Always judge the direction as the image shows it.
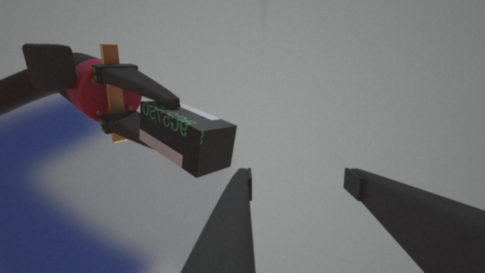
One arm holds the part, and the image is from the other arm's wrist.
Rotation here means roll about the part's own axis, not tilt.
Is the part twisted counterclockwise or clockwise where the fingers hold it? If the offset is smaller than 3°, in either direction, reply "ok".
Clockwise
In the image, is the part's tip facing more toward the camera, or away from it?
Toward
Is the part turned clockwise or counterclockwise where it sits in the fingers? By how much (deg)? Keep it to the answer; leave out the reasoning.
Clockwise, 6°
